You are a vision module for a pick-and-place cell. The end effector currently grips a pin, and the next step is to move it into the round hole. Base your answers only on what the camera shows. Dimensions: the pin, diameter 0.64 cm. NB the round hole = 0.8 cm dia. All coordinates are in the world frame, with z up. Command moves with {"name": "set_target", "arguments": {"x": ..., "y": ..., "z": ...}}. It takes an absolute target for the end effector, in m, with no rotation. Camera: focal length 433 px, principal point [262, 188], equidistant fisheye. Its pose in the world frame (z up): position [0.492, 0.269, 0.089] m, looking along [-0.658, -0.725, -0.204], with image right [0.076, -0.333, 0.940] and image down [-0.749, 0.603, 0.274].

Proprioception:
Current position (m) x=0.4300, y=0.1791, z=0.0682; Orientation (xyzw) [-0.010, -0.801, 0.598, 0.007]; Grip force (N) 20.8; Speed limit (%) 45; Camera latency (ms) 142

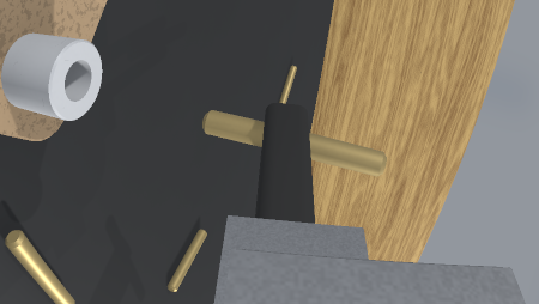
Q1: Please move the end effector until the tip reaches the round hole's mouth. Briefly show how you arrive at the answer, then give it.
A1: Now at x=0.4300, y=0.1791, z=0.0682
Move by x=0.0248, y=0.0318, z=-0.0114
x: 0.4300 + 0.0248 = 0.4548
y: 0.1791 + 0.0318 = 0.2109
z: 0.0682 - 0.0114 = 0.0568
Final answer: {"name": "set_target", "arguments": {"x": 0.4548, "y": 0.2109, "z": 0.0568}}
